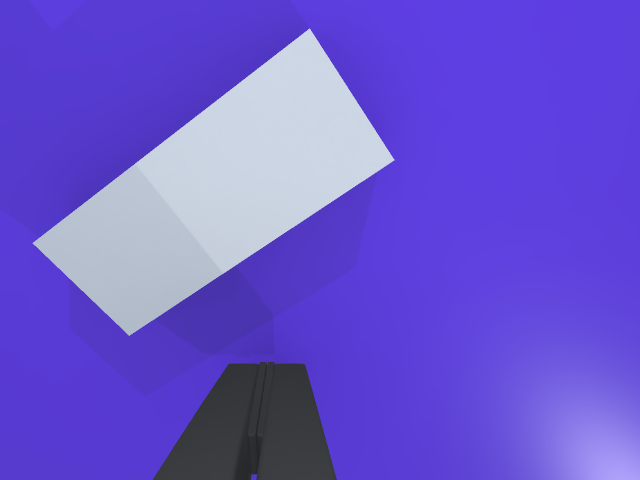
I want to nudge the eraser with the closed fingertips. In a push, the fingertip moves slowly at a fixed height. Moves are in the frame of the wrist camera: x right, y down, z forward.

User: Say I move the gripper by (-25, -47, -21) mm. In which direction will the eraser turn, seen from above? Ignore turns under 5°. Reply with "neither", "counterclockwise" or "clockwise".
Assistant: clockwise

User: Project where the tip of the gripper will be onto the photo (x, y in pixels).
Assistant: (103, 136)

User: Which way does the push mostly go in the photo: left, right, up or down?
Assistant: up

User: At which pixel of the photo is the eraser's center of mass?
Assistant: (214, 191)
